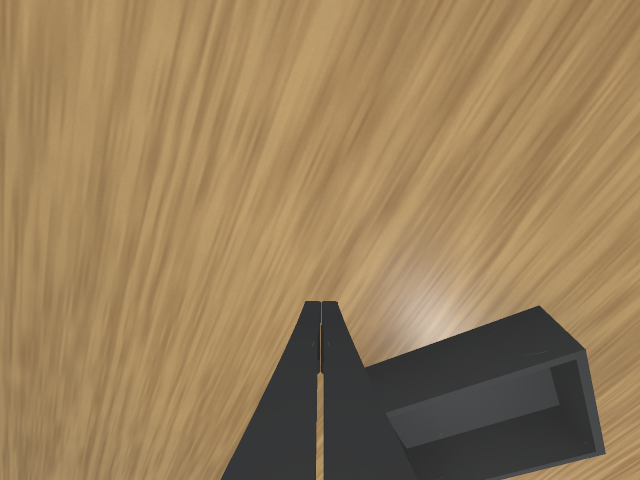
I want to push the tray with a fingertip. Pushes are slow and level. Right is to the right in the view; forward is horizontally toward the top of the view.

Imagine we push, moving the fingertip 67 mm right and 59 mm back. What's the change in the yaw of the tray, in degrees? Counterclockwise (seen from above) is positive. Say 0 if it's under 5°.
0
